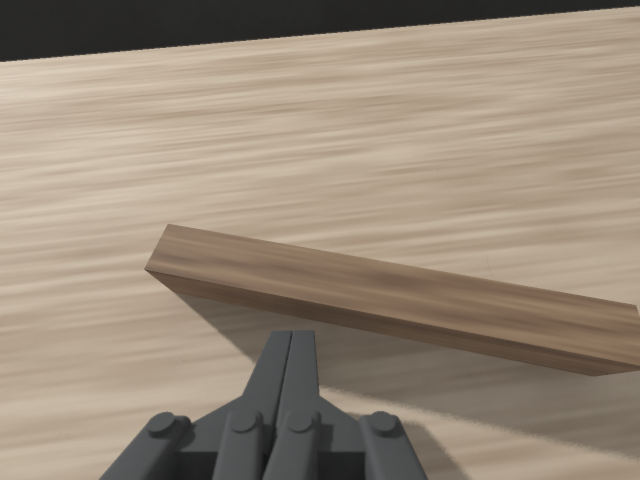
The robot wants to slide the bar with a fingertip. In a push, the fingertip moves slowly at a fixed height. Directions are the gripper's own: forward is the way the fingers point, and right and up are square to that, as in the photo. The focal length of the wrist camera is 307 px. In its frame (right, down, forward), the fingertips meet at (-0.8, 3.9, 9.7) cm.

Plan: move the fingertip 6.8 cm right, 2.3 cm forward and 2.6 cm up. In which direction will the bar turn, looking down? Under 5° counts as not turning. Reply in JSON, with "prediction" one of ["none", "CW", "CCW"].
{"prediction": "CCW"}
